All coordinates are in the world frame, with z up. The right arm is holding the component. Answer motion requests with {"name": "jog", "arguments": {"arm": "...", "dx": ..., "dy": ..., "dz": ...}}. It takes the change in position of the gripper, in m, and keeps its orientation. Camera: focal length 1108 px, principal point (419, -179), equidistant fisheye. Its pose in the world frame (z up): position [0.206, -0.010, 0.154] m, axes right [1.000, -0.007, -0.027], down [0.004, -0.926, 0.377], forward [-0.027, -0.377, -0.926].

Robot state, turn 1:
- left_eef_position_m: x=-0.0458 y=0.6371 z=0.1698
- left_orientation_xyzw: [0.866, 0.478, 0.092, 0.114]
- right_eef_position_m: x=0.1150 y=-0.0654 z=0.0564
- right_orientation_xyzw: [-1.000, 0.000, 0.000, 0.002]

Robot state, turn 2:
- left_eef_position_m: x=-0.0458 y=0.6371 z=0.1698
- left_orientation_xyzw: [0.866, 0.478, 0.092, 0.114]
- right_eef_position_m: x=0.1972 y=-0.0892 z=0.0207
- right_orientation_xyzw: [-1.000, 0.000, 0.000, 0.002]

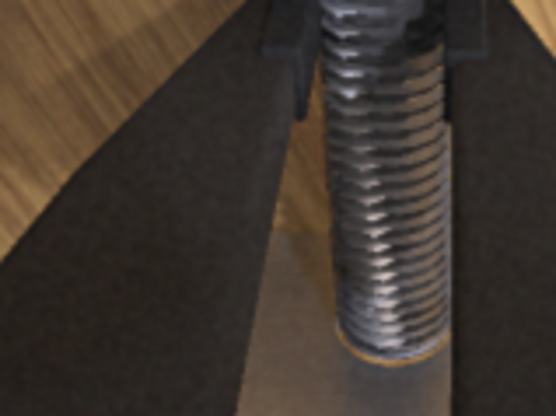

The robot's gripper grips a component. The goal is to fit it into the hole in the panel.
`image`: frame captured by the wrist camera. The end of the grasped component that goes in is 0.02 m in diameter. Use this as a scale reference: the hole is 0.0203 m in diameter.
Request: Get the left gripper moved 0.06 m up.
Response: {"name": "jog", "arguments": {"arm": "left", "dx": 0.0000, "dy": 0.0000, "dz": 0.0600}}
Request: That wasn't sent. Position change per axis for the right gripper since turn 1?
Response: x=0.0822 y=-0.0238 z=-0.0357
